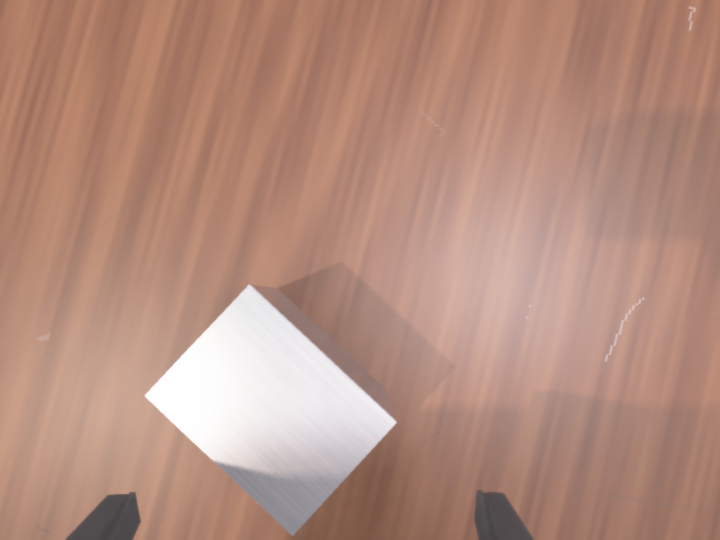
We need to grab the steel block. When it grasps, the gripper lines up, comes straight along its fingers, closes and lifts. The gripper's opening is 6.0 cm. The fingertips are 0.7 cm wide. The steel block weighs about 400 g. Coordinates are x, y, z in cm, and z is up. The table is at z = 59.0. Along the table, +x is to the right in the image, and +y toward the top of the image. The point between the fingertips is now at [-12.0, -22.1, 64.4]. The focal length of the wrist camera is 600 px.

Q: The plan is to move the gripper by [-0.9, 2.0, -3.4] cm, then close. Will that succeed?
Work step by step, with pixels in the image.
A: Open fingertips: [155, 371] and [408, 369]
Their height above the table: 2.0 cm
Way in: clear.
The fingers overlap it by 2.5 cm from their tips.
Width at the pads: 5.0 cm
Once gripped, the pads press on it head-on.
Weight: about 400 g
Center of mass: [283, 393]
The pads can hold that.
Answer: Yes.
